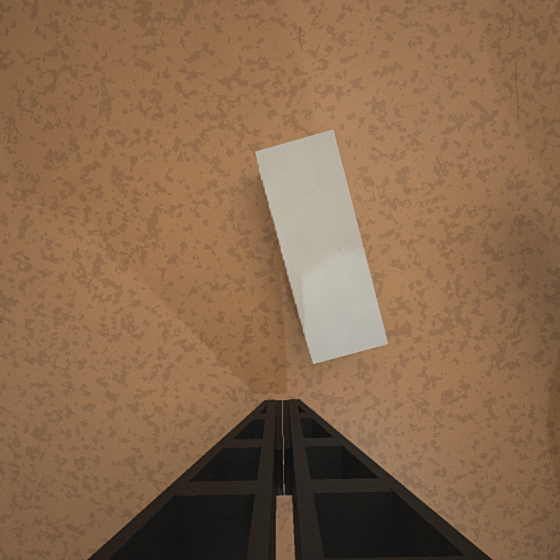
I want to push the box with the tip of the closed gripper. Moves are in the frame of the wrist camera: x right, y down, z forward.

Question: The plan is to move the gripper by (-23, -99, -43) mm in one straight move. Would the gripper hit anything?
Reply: No

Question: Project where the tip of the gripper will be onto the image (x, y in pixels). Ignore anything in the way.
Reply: (184, 87)

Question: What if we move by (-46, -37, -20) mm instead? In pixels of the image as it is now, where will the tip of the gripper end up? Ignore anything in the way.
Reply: (137, 334)
